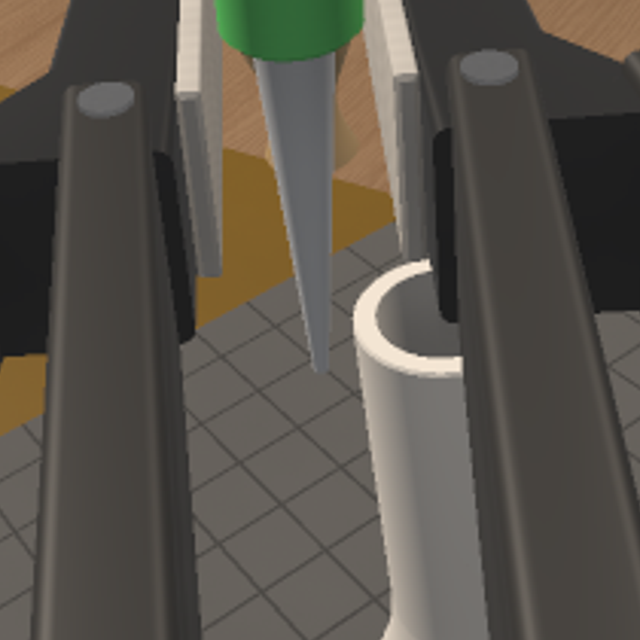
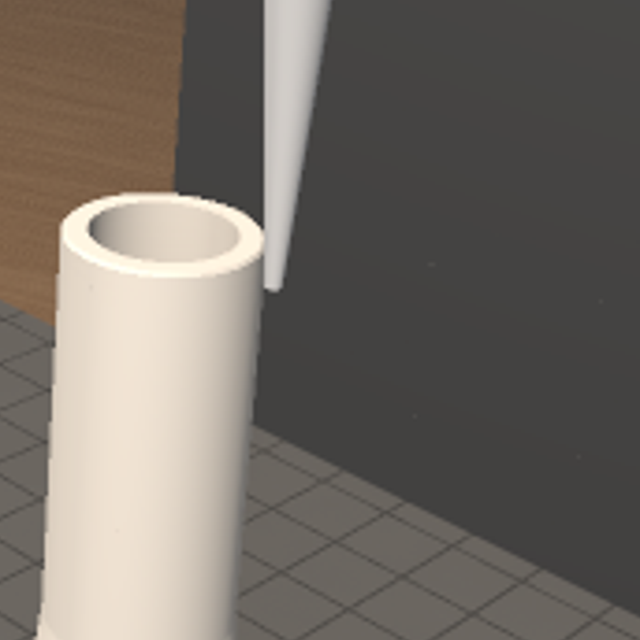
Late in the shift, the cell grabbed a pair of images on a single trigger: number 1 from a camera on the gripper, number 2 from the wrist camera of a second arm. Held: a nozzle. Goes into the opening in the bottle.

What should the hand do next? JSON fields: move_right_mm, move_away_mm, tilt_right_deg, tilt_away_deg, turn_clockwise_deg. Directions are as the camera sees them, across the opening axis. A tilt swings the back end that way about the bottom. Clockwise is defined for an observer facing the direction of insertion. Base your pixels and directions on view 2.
{"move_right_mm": -12.3, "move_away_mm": 13.1, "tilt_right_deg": 0, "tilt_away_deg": -3, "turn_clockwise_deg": 0}
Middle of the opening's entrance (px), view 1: [442, 312]
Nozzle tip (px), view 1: [321, 368]
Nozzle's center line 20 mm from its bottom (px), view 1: [310, 237]
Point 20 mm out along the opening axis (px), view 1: [427, 181]
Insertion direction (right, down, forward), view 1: [0.15, 0.90, 0.41]
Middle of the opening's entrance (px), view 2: [164, 231]
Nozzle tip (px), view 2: [273, 286]
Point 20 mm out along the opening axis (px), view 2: [175, 63]
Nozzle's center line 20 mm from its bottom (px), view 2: [288, 106]
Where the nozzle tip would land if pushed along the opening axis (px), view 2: [272, 288]
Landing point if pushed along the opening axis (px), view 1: [321, 369]
